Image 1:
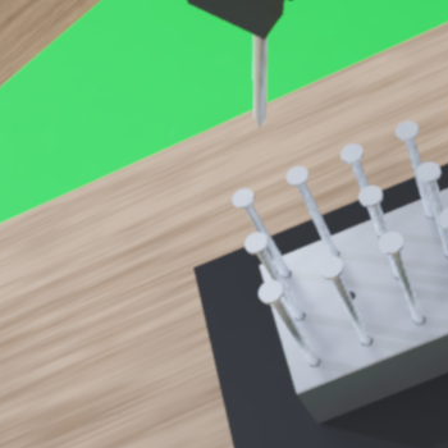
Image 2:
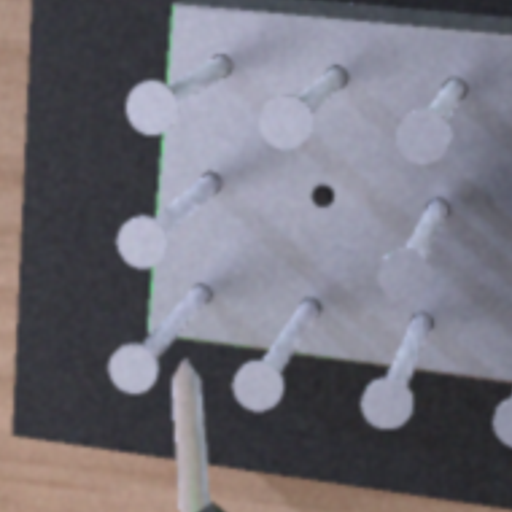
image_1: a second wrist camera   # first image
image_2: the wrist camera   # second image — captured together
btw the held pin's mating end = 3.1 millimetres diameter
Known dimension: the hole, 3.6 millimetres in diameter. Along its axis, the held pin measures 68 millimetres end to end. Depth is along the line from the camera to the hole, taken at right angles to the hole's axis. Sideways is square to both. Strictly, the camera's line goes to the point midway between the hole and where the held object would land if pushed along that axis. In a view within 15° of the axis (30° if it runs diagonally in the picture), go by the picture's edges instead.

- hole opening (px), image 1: [350, 296]
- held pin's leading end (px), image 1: [259, 126]
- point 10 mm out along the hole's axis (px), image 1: [342, 280]
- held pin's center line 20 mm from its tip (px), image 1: [260, 76]
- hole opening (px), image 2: [323, 196]
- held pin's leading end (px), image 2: [184, 361]
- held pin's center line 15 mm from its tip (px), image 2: [190, 434]
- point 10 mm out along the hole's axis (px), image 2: [312, 208]
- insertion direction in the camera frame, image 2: [0.27, -0.40, 0.88]
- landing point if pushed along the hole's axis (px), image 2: [310, 209]
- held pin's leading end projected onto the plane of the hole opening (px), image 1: [347, 303]

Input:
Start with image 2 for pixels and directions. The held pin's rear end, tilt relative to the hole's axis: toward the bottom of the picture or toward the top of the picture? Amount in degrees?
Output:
15 degrees down

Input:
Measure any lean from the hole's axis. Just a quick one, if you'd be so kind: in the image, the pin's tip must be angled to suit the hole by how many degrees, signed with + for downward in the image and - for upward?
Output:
+15°

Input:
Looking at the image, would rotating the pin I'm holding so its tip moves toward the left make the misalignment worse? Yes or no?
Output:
Yes

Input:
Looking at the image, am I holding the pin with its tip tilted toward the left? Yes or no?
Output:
Yes

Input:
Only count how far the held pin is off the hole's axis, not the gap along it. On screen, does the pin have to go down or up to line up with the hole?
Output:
Up
